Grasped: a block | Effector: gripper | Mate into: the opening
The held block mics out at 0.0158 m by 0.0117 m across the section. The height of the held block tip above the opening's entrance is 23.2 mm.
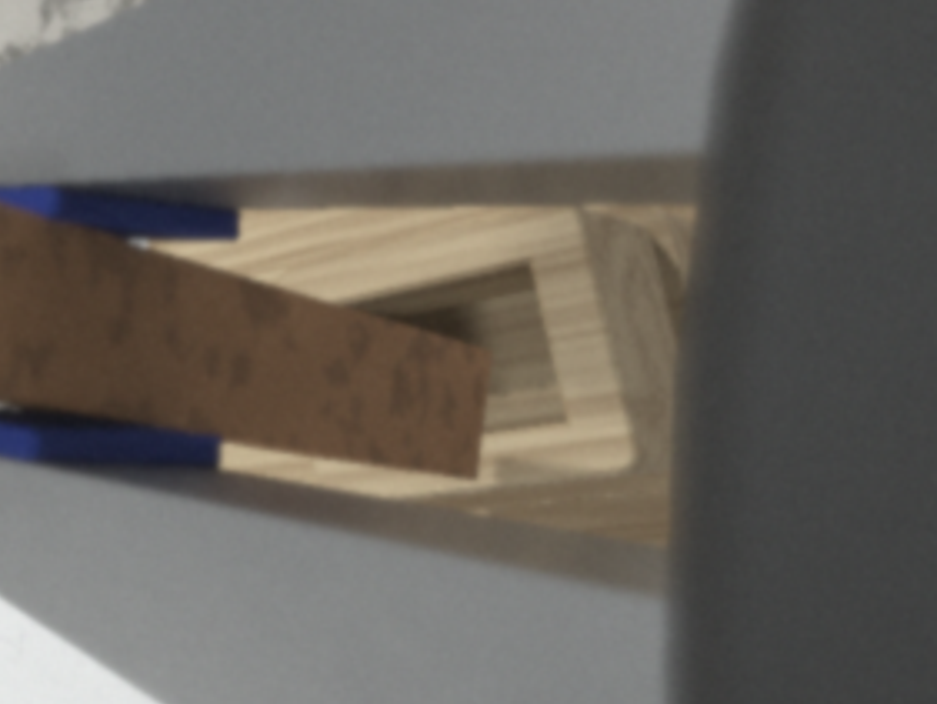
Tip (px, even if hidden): (399, 407)
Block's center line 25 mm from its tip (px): (262, 375)
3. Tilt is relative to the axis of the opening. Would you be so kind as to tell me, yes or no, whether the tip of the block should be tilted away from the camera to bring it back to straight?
Yes
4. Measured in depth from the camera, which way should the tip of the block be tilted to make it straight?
Away from the camera
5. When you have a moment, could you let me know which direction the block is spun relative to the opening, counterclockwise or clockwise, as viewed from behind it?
Clockwise
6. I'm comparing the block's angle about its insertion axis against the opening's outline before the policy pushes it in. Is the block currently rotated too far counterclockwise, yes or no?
No.
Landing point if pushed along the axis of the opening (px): (493, 409)
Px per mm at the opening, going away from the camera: 10.0
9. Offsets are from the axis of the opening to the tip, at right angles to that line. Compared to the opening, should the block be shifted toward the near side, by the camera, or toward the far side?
Toward the far side, 5.2 mm.
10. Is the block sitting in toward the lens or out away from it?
in
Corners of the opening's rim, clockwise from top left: (330, 306), (528, 263), (565, 422), (360, 451)
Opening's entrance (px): (441, 360)
